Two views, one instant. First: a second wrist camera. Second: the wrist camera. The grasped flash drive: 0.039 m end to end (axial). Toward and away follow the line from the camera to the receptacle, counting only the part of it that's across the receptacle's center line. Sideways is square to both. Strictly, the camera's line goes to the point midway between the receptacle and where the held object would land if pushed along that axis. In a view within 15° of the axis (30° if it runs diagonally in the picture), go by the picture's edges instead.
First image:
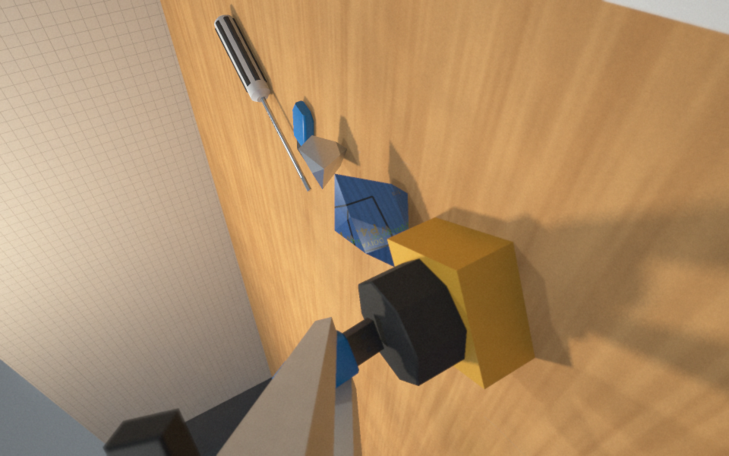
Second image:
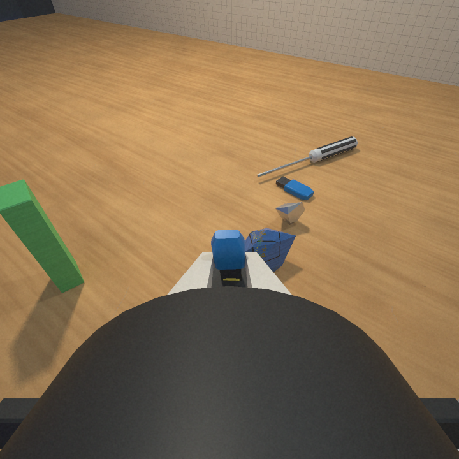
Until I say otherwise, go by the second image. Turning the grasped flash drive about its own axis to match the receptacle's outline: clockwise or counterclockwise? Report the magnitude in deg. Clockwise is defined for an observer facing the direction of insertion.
Clockwise, 3 degrees
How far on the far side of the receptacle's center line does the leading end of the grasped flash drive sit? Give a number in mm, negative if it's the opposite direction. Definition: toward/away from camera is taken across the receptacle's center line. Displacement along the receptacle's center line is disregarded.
0
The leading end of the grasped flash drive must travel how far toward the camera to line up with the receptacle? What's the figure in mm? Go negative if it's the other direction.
0
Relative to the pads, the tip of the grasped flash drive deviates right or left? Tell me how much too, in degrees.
Right, 3 degrees
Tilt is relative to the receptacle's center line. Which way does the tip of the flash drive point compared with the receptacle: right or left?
Right
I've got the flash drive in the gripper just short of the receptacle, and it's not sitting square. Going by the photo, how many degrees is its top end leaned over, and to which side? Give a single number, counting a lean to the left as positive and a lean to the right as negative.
3°
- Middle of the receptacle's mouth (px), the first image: (380, 330)
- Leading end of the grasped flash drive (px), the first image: (376, 332)
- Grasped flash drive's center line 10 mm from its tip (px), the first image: (353, 347)
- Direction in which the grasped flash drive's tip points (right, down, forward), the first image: [0.81, -0.42, 0.41]
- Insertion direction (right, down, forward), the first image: [0.86, -0.37, 0.34]
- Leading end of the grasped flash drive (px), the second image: (231, 275)
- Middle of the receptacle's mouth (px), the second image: (231, 277)
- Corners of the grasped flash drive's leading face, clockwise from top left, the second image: (220, 272), (241, 271), (241, 278), (220, 278)
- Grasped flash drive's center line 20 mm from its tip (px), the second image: (229, 255)
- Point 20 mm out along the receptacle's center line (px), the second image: (231, 255)
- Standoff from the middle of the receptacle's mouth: 2 mm
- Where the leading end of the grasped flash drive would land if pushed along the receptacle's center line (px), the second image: (231, 276)
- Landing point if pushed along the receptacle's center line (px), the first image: (380, 330)
